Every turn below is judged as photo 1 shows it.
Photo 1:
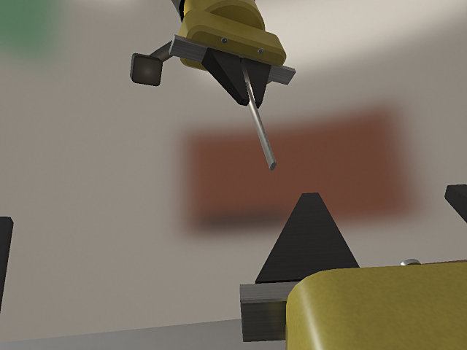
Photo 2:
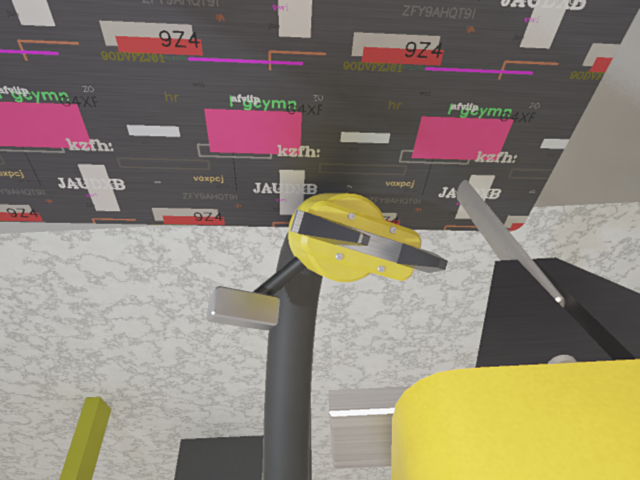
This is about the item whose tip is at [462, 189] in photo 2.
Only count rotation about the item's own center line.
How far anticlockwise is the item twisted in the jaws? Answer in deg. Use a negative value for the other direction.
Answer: 13.0

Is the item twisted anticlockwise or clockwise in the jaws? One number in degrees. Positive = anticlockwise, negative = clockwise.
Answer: 13.0
